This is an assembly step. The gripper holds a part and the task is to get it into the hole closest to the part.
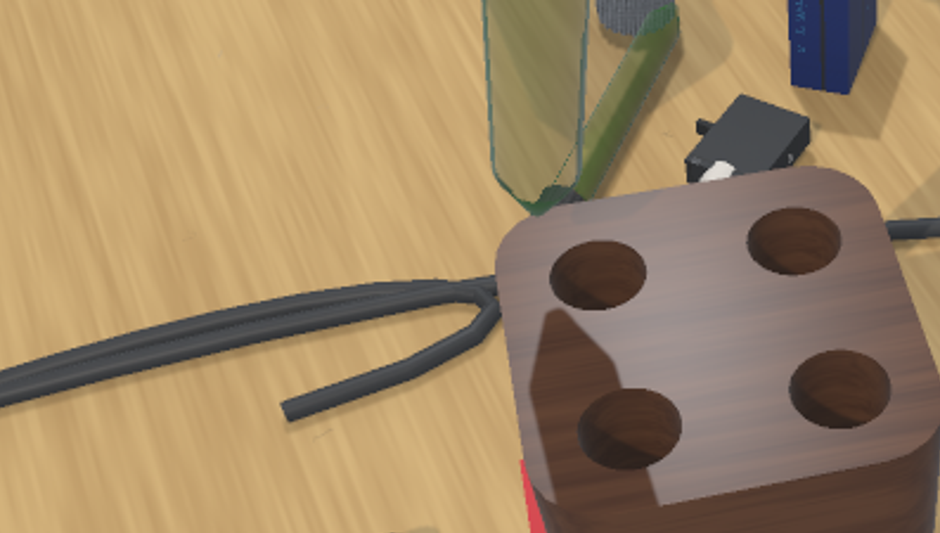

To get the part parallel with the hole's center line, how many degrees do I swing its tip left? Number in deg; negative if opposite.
-8
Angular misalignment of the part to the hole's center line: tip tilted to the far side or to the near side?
far side
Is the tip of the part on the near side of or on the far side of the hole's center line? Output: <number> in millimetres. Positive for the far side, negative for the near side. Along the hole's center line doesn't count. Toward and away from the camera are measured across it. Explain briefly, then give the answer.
Tip at (536, 206), hole at (598, 274)
Gap along the axis ≈ 9.6 mm
Pushed straight in, it lands at (551, 264)
Its miss has a component of 18.7 px to the far side
Scale that way ≈ 5.77 px/mm
Offset = 18.7 / 5.77 = 3.2 mm
Final answer: 3.2
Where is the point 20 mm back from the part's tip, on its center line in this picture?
(536, 105)
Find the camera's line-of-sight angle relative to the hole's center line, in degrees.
45°
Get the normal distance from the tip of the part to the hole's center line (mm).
6.3 mm
